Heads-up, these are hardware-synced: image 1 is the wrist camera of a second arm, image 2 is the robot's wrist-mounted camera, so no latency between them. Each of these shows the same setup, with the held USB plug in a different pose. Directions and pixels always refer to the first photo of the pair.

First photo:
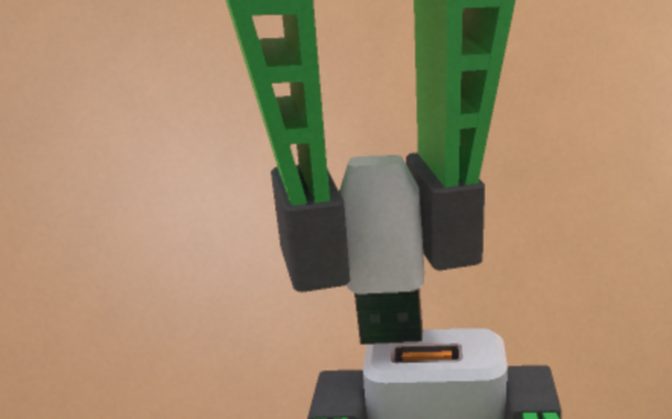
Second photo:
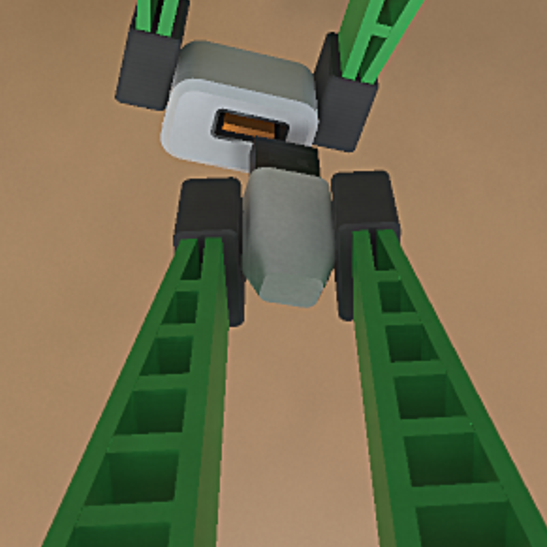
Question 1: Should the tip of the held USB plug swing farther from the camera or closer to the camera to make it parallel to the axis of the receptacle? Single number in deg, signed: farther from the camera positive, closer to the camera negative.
5

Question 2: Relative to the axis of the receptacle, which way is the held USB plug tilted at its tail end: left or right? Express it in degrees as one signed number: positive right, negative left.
-2

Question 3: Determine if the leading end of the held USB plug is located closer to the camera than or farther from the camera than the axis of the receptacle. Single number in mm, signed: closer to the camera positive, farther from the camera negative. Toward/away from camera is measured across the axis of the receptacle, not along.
-1

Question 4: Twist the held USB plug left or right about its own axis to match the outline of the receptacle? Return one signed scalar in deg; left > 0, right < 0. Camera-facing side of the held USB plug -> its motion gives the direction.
0

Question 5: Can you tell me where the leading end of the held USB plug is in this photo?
(392, 338)

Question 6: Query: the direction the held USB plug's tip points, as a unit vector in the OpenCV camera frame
[0.02, 0.90, 0.43]

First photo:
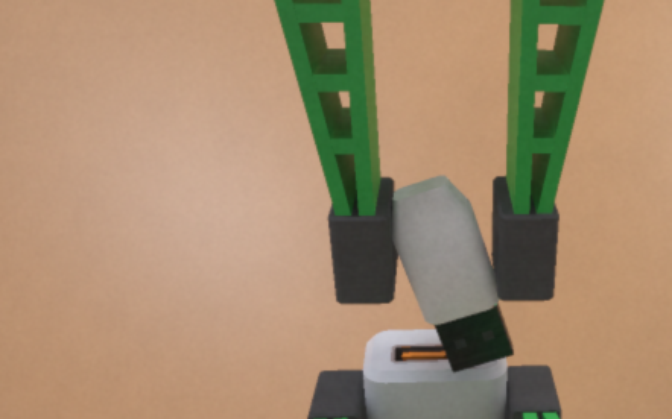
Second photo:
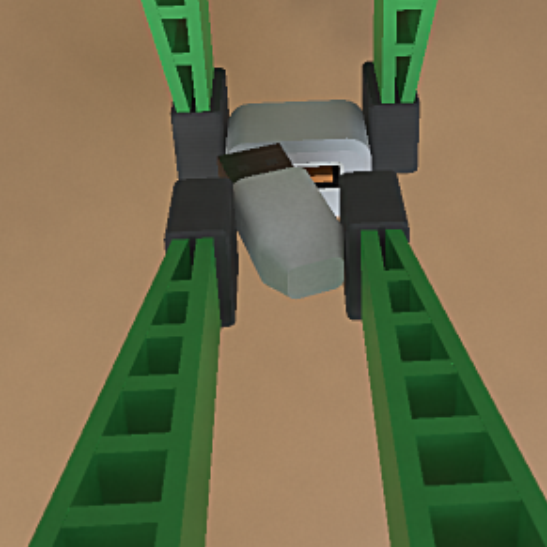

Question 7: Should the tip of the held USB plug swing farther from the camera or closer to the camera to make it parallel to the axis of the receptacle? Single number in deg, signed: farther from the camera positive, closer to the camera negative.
3

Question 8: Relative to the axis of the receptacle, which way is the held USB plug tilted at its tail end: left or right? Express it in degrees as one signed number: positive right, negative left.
-18

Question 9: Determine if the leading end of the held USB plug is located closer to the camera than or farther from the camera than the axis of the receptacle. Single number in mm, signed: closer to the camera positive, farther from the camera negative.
6

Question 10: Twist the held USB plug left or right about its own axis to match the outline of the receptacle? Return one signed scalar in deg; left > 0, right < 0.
0

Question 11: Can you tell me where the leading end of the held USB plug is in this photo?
(483, 358)

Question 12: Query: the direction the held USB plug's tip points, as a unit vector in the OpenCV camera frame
[0.29, 0.84, 0.45]

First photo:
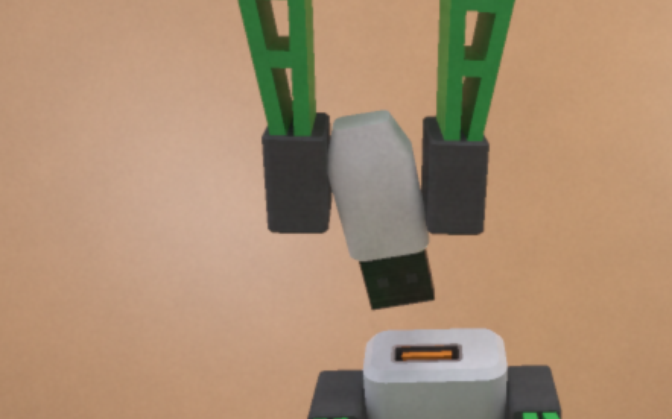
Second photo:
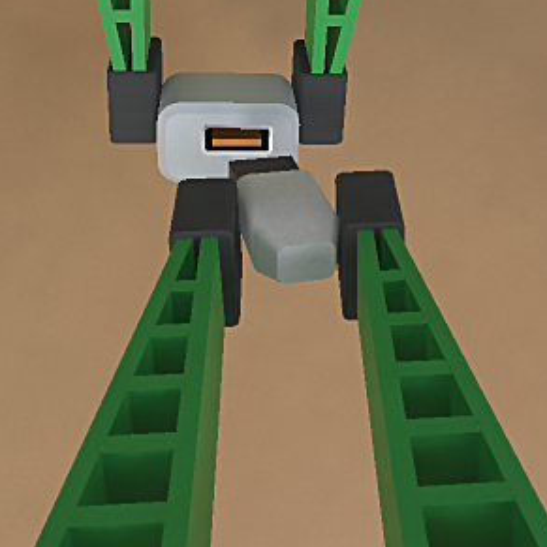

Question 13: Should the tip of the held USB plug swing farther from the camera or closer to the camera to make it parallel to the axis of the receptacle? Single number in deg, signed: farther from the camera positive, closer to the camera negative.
-3

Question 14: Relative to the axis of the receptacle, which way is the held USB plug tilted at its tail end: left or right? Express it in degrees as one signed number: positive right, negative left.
-9

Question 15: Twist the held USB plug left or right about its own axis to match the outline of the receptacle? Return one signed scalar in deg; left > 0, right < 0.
1

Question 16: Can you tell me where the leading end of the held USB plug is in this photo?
(403, 299)

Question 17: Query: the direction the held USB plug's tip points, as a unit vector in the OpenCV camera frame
[0.13, 0.82, 0.55]

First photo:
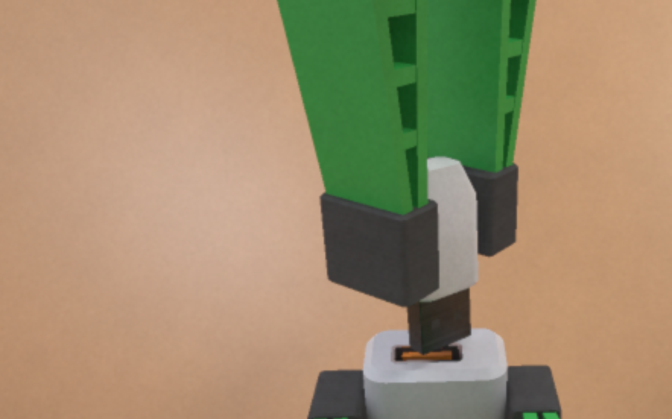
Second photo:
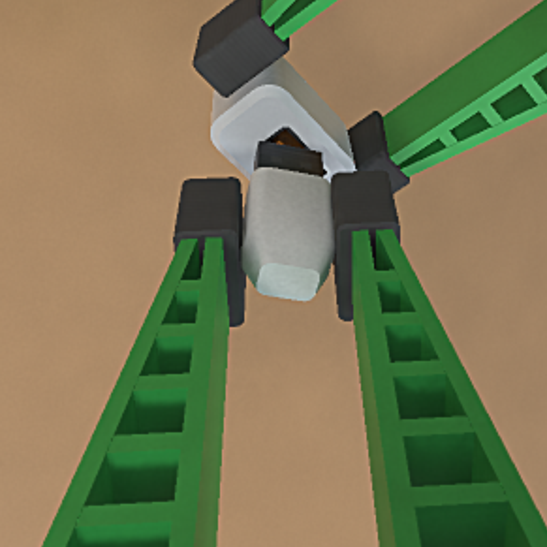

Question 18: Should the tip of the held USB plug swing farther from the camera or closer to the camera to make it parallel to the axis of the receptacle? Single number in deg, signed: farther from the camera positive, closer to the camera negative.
5

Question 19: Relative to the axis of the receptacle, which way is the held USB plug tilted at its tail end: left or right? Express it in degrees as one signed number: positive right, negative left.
-1

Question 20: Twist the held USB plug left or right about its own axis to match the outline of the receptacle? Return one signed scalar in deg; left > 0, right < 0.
37

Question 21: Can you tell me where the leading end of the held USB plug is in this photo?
(440, 341)

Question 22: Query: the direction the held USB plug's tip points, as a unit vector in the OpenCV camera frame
[0.01, 0.90, 0.43]

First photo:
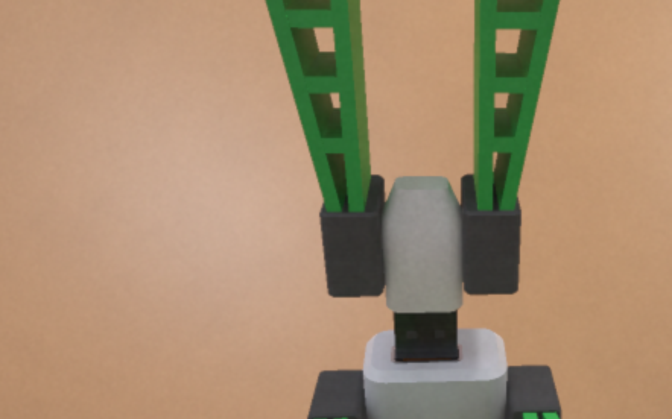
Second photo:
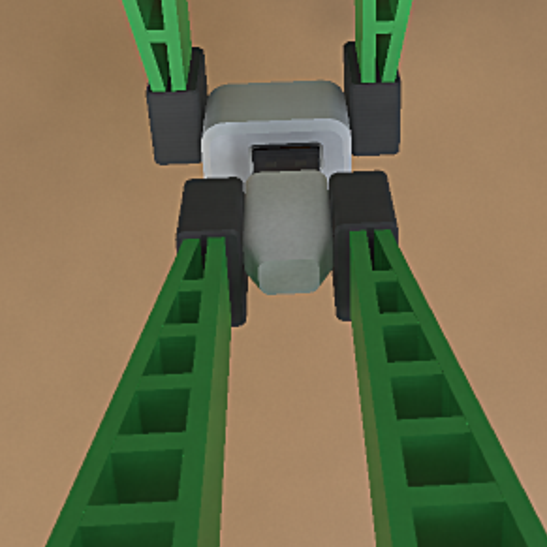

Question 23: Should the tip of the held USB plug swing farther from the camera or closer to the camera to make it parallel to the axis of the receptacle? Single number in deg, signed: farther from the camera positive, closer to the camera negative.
0

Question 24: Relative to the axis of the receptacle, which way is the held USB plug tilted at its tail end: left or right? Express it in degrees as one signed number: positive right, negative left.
0

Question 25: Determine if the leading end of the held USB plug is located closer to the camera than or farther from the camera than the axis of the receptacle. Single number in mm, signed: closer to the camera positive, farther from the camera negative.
0

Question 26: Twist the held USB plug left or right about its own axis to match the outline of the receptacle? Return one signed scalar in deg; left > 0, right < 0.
0

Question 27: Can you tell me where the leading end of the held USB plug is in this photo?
(426, 352)

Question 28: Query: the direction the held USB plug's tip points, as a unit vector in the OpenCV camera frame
[-0.02, 0.86, 0.50]

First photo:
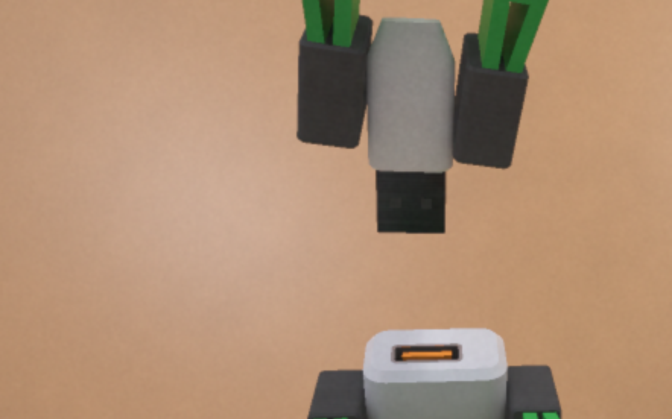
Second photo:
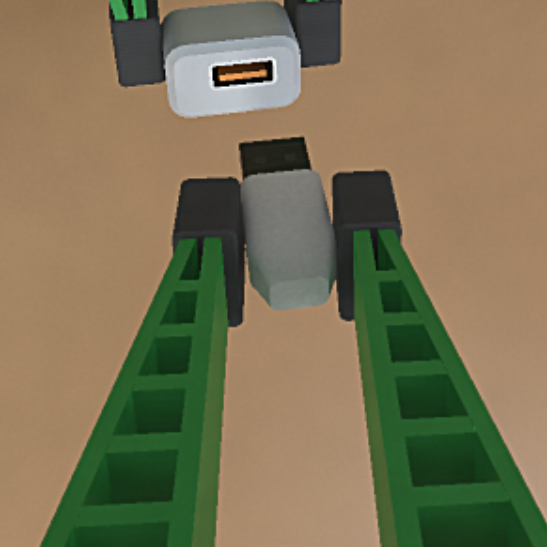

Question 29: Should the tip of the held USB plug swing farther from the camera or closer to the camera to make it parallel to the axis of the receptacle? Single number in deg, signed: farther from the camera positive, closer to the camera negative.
4

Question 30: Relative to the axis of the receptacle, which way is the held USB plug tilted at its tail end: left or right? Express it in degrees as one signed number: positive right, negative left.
2

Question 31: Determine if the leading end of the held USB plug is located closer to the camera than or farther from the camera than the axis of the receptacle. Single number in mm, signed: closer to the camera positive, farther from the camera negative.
-1

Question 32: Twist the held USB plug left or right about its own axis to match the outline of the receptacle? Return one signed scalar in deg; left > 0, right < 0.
0

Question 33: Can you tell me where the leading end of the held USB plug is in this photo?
(411, 229)

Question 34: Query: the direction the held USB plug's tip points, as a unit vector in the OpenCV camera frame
[-0.05, 0.90, 0.44]
